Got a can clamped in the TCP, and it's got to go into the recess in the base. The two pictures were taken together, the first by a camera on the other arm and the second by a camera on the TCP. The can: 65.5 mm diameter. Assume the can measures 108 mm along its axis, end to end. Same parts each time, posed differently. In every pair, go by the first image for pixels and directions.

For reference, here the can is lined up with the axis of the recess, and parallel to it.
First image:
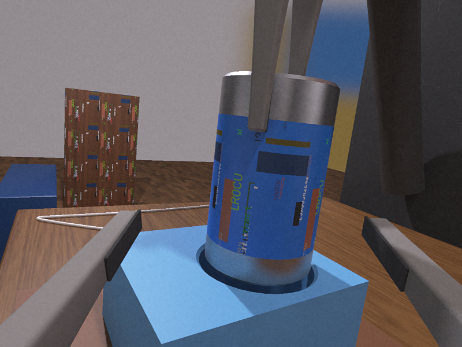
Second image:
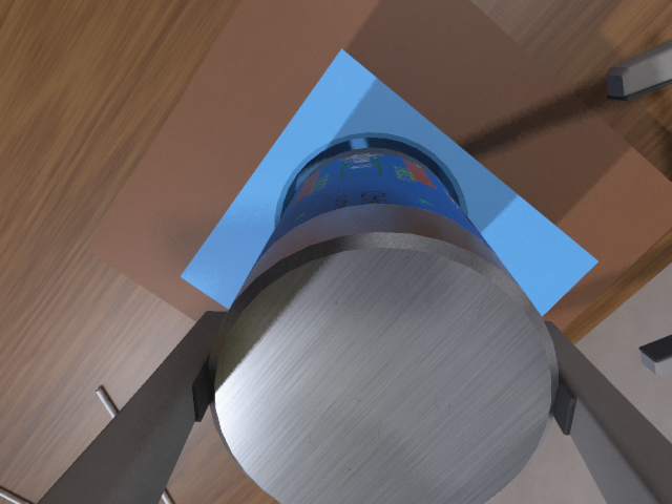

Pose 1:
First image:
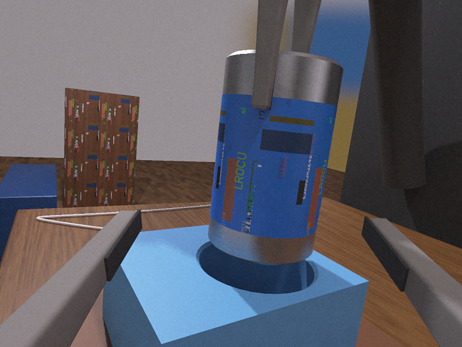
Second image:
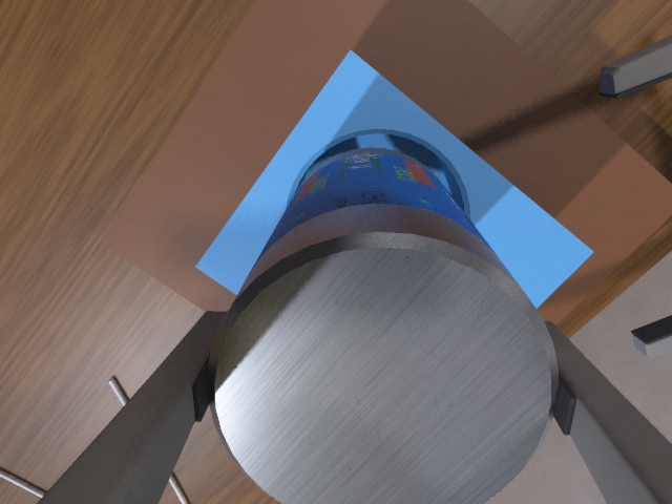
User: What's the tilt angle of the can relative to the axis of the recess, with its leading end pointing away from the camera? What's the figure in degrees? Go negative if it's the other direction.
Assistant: 0
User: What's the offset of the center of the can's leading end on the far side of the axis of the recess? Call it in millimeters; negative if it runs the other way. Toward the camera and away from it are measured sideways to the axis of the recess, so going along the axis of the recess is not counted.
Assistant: 3
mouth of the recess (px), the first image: (256, 259)
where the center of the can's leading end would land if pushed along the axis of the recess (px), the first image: (257, 257)
